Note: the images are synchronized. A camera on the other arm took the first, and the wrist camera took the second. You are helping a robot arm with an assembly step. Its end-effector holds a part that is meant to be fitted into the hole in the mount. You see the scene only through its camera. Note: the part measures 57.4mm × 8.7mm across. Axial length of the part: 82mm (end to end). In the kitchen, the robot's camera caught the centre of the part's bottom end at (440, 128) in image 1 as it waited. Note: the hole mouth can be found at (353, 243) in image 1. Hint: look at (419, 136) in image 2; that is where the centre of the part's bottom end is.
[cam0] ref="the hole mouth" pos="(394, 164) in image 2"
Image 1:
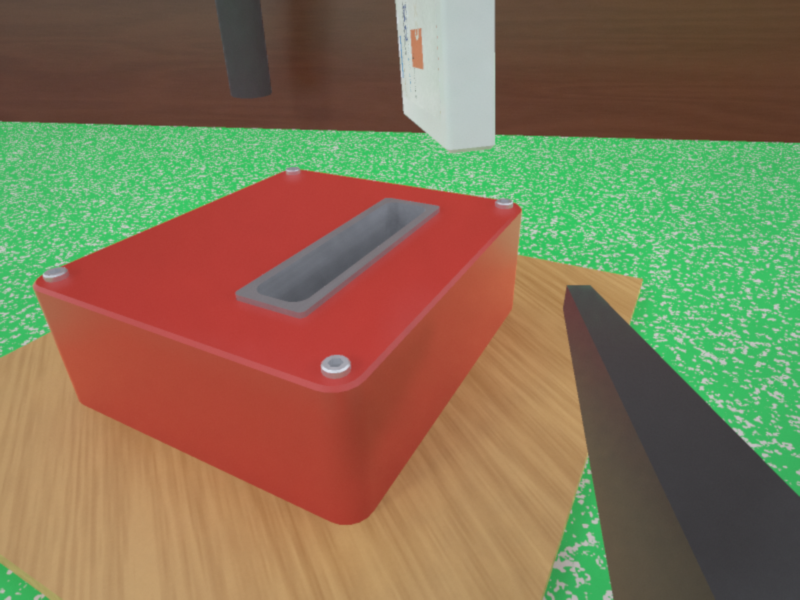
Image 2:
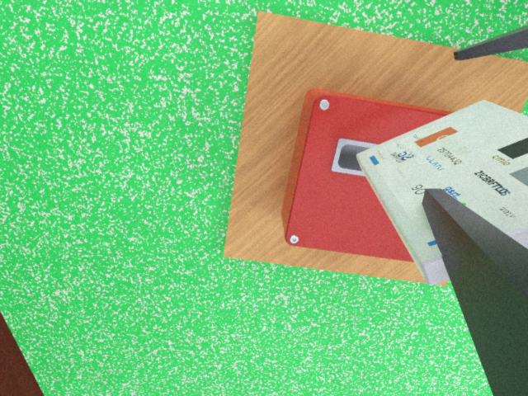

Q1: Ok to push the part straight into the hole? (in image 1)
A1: Not yet. Tilt the part's tail end 3° to the right and 5° nearer to the camera, pivoting on its leading end. Turn it 36° clockwise, as seen from its tail end. Move the part 21.2 mm to the left and 5.0 mm further from the camera. Then slide it straight in.
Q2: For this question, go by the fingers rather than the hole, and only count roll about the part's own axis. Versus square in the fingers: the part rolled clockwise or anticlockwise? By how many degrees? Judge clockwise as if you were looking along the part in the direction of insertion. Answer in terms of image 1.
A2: 26° anticlockwise
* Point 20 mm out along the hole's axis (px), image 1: (347, 165)
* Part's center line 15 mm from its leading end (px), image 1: (436, 53)
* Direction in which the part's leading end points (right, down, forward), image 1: [0.08, 0.90, 0.43]
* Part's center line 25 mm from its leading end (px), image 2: (443, 155)
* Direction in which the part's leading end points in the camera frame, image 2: [0.03, -0.45, 0.89]
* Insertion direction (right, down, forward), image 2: [-0.02, -0.37, 0.93]
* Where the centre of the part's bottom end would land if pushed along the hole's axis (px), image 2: (395, 124)
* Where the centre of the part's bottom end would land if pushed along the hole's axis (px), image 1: (438, 249)
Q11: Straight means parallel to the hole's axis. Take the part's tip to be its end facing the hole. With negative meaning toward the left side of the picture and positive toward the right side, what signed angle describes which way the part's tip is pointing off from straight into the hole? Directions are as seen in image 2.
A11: +3°
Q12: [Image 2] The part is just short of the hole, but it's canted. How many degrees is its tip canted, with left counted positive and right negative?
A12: -3°
